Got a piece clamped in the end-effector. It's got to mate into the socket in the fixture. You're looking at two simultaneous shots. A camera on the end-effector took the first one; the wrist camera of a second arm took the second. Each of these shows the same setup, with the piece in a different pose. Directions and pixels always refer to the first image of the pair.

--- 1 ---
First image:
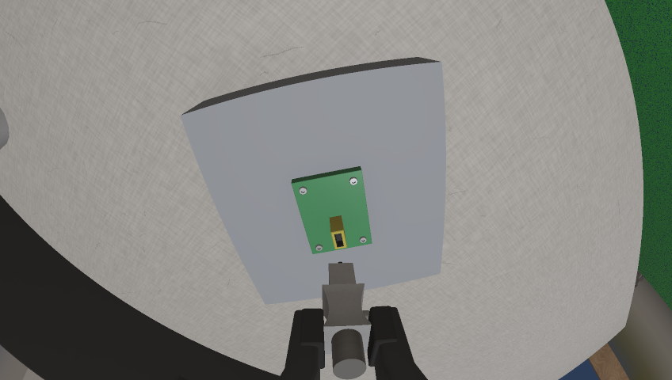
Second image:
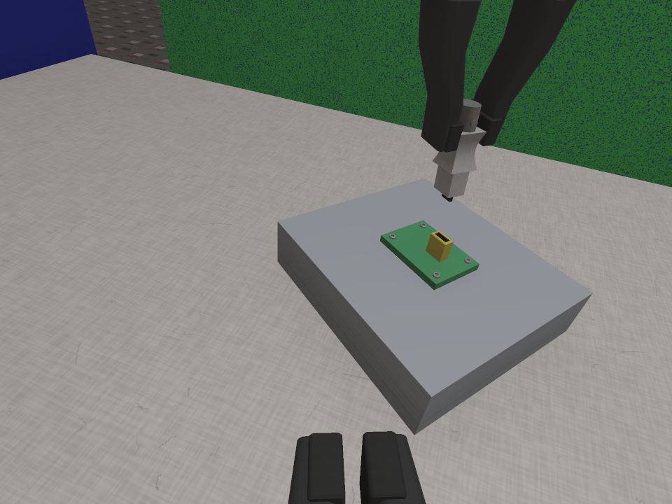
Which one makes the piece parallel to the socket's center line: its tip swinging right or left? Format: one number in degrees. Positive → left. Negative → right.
+0.6
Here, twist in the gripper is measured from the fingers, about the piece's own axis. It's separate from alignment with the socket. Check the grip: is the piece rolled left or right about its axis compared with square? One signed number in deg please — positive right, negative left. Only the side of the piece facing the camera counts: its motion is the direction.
+0.5
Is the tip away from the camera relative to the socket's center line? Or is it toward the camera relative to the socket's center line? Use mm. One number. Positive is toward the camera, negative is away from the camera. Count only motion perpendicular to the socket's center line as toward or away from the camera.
+4.6
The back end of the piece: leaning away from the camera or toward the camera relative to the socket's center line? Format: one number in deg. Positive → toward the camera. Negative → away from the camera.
+4.8
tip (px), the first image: x=339, y=267
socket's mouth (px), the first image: x=339, y=240
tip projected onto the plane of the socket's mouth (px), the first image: x=336, y=234

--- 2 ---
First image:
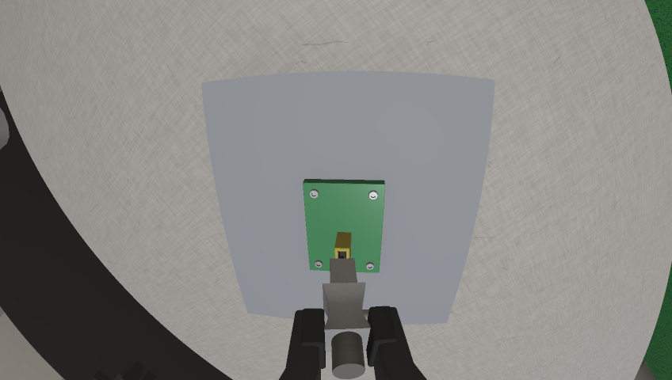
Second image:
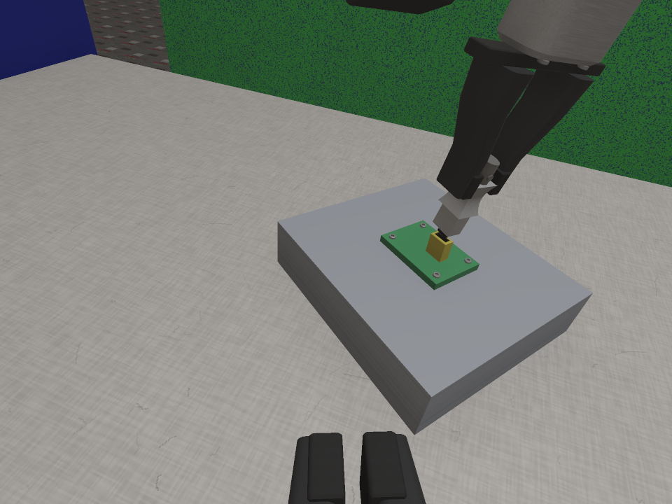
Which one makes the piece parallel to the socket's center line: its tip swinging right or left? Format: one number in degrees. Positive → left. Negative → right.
-8.4
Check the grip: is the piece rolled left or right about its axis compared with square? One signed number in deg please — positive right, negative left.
0.0
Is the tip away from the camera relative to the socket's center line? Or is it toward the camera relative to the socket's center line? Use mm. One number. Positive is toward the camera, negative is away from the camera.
+0.5
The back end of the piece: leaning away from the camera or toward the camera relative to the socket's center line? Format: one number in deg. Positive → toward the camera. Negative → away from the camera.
-6.8
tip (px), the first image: x=341, y=261
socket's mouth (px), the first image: x=342, y=259
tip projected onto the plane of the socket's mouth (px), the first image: x=341, y=258
